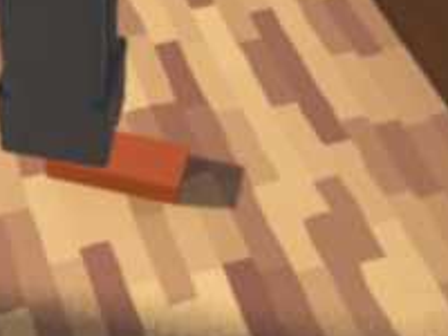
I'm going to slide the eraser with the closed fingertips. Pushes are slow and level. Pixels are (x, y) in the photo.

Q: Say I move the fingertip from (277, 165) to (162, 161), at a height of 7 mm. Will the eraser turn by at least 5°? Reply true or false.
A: false

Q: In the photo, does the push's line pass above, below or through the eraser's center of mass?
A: Through it

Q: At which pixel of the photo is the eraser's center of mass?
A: (117, 161)

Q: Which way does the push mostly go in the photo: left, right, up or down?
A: left
